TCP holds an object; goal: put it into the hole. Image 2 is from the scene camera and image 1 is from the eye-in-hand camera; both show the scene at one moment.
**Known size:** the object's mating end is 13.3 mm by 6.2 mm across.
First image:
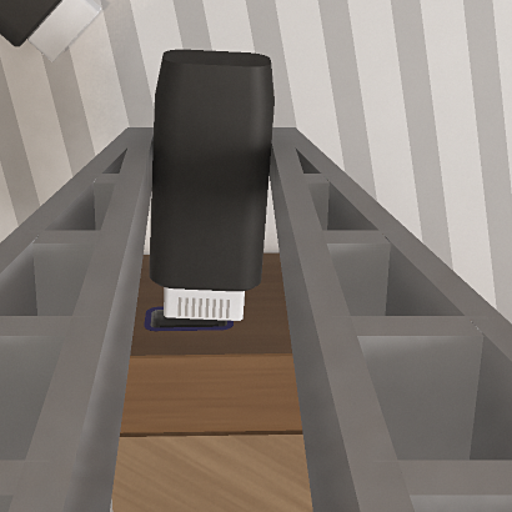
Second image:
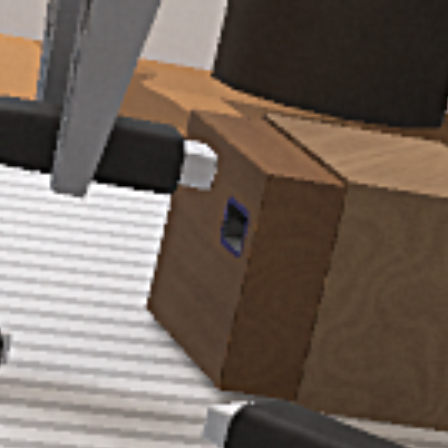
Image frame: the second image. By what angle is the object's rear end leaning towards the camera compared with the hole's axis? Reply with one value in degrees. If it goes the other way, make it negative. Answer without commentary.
-3.8
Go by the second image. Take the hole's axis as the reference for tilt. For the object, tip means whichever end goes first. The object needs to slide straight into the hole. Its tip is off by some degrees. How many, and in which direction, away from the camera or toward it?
3.8 degrees, toward the camera.
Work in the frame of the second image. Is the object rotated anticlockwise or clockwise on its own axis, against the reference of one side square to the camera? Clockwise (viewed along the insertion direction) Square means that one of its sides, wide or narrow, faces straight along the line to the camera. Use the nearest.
clockwise
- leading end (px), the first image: (203, 311)
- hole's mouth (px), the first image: (189, 318)
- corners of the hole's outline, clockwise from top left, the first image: (152, 310), (226, 308), (227, 326), (150, 328)
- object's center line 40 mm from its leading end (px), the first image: (215, 81)
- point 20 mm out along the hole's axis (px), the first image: (186, 216)
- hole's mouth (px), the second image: (234, 227)
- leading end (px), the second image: (208, 166)
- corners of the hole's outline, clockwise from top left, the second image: (229, 201), (248, 217), (239, 253), (221, 236)
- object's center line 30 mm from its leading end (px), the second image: (50, 138)
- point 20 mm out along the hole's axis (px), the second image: (131, 210)
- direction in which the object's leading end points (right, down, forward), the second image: [0.98, 0.15, 0.11]
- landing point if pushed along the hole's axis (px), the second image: (242, 172)
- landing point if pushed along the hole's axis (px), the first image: (204, 345)
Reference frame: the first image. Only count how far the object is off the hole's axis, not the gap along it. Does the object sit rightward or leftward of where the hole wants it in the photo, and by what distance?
Rightward, 2.5 mm
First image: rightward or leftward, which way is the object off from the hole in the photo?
rightward
